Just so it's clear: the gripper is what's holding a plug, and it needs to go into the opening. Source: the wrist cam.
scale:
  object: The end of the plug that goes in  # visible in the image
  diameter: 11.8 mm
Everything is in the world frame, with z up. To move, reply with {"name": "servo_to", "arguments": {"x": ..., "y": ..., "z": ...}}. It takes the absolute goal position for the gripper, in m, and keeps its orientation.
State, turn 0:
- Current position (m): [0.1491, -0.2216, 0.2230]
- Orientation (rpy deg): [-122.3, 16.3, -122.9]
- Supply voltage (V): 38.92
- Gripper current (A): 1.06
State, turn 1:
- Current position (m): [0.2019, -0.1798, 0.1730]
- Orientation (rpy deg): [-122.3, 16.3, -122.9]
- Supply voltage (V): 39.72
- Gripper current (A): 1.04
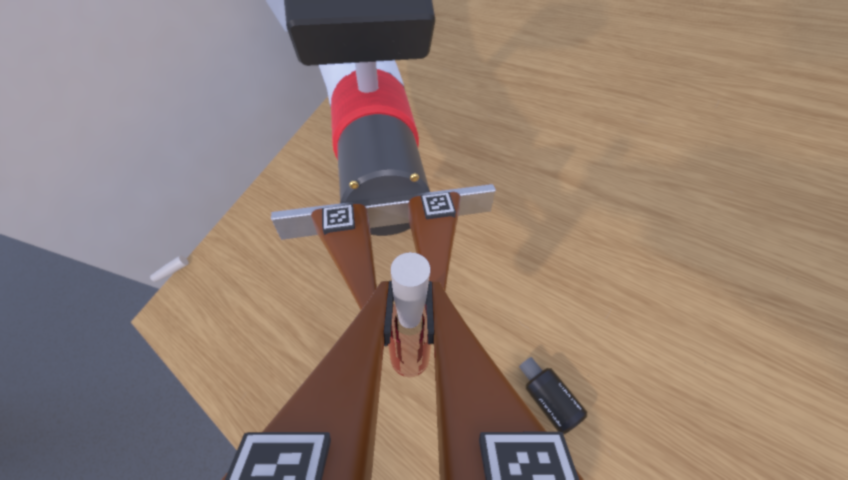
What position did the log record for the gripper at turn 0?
[0.1491, -0.2216, 0.2230]
